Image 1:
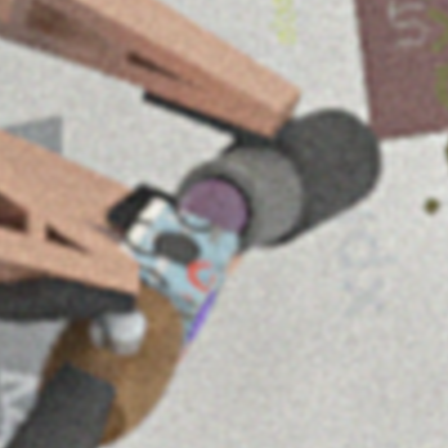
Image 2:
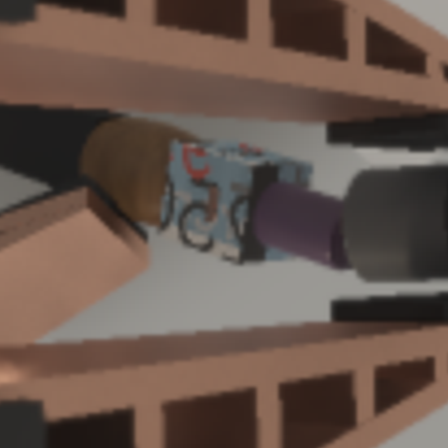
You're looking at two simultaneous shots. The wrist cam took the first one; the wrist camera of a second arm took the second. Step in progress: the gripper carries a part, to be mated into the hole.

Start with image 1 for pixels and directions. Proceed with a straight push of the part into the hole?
No. Tilt the part's back end 19 deg toward the top of the picture and 6 deg nearer to the camera, pivoting on its tip. Move the part 1.2 mm further from the camera. Then push it straight in.
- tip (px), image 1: (217, 206)
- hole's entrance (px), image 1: (218, 210)
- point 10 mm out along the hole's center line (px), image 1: (182, 226)
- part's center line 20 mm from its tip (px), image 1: (155, 298)
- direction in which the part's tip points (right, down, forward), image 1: [0.41, -0.65, 0.64]
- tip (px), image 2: (351, 238)
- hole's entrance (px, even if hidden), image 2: (366, 226)
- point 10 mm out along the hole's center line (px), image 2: (287, 230)
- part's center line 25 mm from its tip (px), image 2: (191, 185)
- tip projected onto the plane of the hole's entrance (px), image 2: (369, 237)
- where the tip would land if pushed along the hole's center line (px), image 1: (225, 203)
